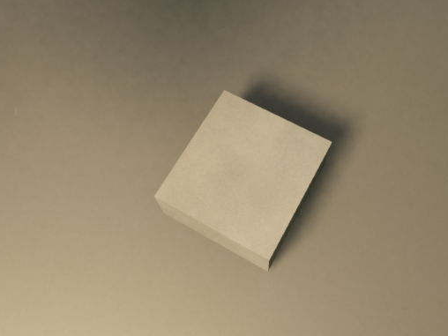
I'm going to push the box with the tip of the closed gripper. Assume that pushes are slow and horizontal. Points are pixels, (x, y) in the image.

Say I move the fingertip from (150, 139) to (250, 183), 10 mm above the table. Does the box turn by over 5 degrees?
No
